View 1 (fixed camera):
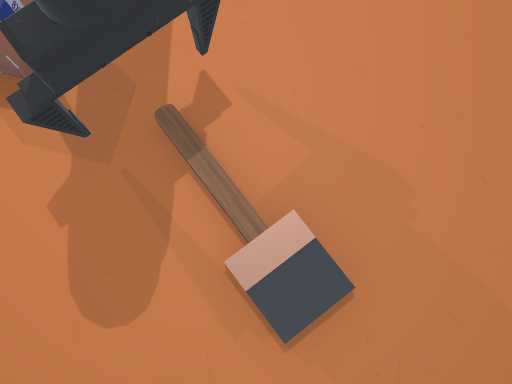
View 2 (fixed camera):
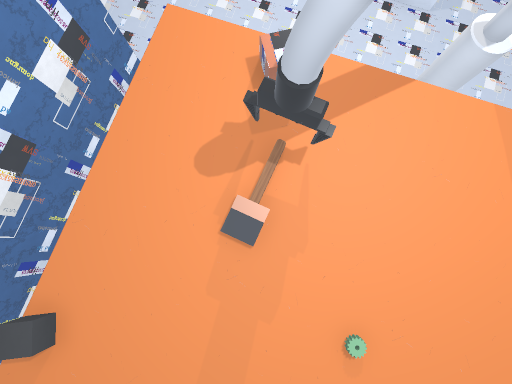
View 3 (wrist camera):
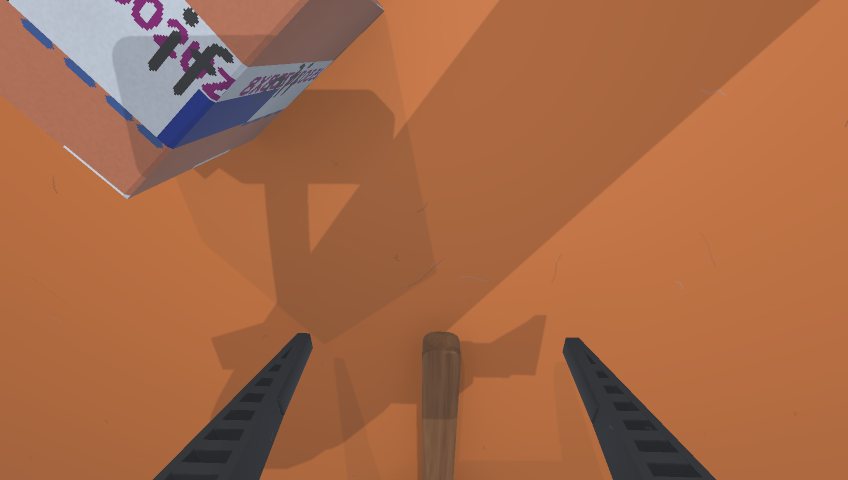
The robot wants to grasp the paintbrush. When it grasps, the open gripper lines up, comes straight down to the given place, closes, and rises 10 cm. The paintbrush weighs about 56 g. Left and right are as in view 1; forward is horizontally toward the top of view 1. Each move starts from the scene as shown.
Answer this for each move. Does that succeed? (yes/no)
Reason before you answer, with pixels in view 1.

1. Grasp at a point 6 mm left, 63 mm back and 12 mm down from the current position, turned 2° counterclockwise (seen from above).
Open fingertips: [80, 217] and [189, 132]
Their height above the table: 10 mm
Way in: a finger hits the paintbrush at [192, 134].
Answer: no

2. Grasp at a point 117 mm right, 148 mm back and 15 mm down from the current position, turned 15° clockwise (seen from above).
Open fingertips: [235, 318] and [365, 261]
Their height above the table: 7 mm
Way in: clear.
The fingers overlap it by 5 mm from their tips.
Width at the pads: 67 mm
Once gripped, the pads press on it about 15° from head-on.
Weight: about 56 g
Center of mass: [258, 236], 49 mm horizontally from the middle of where it's gripped
The pads can hold that.
Answer: yes

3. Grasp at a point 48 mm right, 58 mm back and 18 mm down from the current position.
Open fingertips: [153, 209] and [260, 130]
Their height above the table: 4 mm
Way in: clear.
The fingers overlap it by 8 mm from their tips.
Width at the pads: 17 mm
Once gripped, the pads press on it head-on.
Weight: about 56 g
Center of mass: [258, 236], 65 mm horizontally from the middle of where it's gripped
The pads can hold that.
Answer: yes

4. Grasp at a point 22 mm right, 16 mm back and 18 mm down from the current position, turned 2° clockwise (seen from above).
Open fingertips: [121, 155] and [229, 83]
Their height above the table: 4 mm
Way in: clear.
The fingers overlap it by 8 mm from their tips.
Width at the pads: 17 mm
Once gripped, the pads press on it head-on.
Weight: about 56 g
Center of mass: [258, 236], 114 mm horizontally from the middle of where it's gripped
The pads can hold that.
Answer: yes

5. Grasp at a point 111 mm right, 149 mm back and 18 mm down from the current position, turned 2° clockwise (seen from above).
Open fingertips: [234, 333] and [347, 248]
Their height above the table: 4 mm
Way in: clear.
The fingers overlap it by 8 mm from their tips.
Width at the pads: 63 mm
Once gripped, the pads press on it head-on.
Weight: about 56 g
Center of mass: [258, 236], 46 mm horizontally from the middle of where it's gripped
The pads can hold that.
Answer: yes
